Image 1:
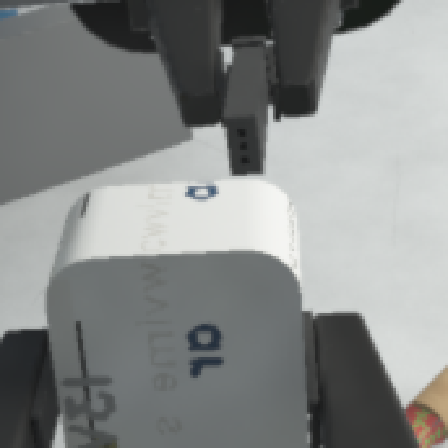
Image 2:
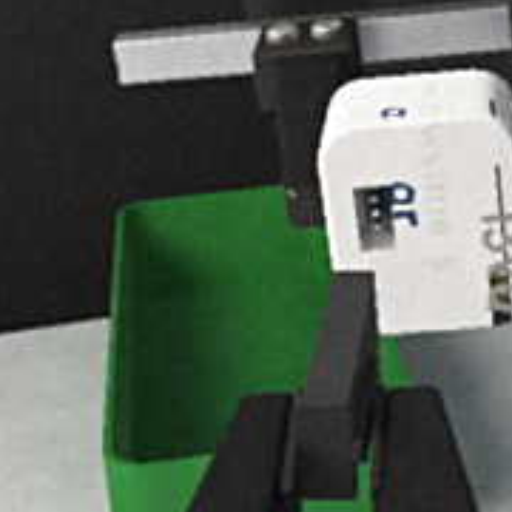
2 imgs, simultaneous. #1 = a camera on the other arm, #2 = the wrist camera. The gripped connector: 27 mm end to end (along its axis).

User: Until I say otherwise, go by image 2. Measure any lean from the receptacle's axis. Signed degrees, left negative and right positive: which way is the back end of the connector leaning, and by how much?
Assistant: -2°
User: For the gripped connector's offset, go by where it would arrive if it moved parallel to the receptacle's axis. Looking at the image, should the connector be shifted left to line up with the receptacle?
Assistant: No
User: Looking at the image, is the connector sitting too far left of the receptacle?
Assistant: Yes
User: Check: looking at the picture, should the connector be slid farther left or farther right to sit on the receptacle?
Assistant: Farther right
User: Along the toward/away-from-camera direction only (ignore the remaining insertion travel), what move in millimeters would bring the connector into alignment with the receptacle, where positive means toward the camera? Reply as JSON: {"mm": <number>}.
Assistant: {"mm": -3.4}
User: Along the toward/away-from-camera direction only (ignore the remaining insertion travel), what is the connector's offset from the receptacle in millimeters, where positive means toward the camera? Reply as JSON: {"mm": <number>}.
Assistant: {"mm": 3.4}
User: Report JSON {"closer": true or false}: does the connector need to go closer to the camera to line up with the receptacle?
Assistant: {"closer": false}
